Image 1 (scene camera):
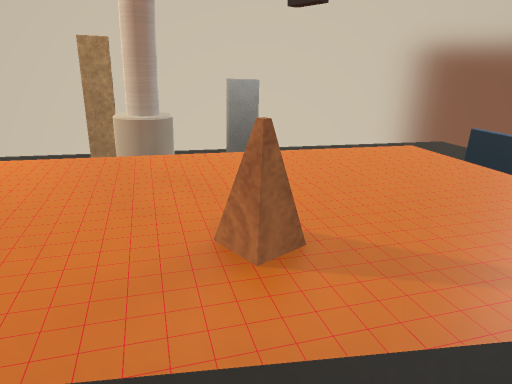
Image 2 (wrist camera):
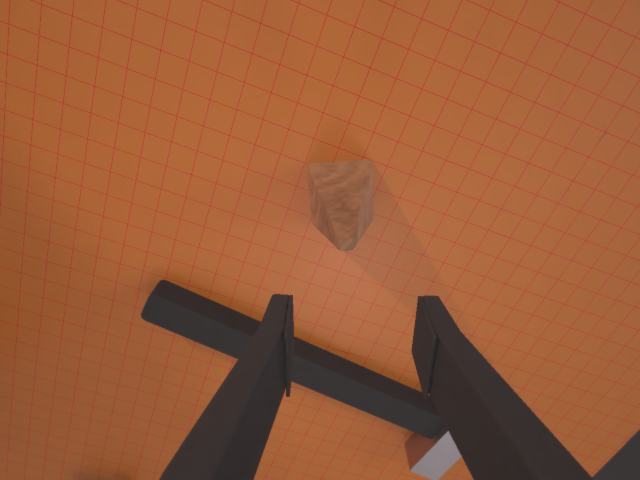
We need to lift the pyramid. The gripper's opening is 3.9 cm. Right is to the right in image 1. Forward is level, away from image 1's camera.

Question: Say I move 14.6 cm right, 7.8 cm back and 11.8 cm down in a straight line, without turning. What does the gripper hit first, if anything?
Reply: The hammer
